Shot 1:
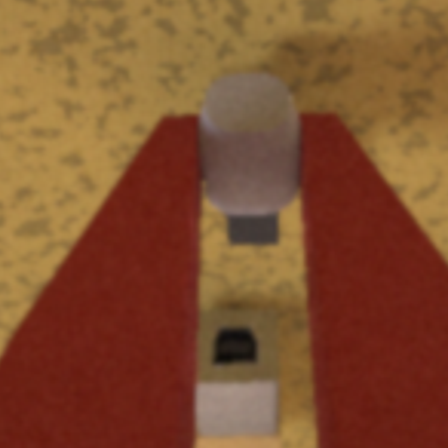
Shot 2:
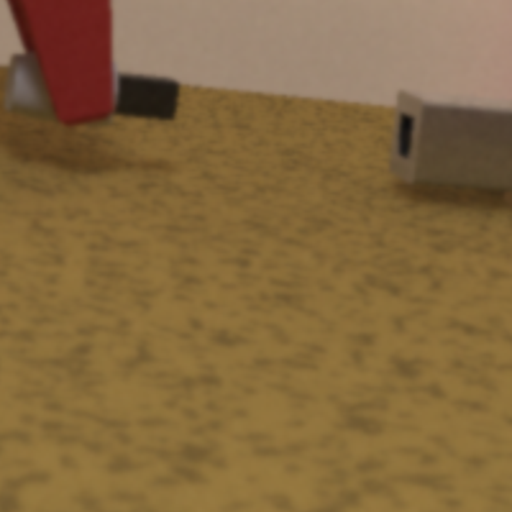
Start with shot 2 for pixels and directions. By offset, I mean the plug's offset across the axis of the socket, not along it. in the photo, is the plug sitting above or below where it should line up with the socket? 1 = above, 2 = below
1
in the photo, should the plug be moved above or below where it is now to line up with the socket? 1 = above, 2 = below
2
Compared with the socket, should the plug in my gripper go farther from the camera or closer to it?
It should go closer to the camera.
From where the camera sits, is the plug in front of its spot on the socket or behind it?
behind
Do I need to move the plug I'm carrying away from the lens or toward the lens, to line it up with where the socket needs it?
I need to move it toward the lens.
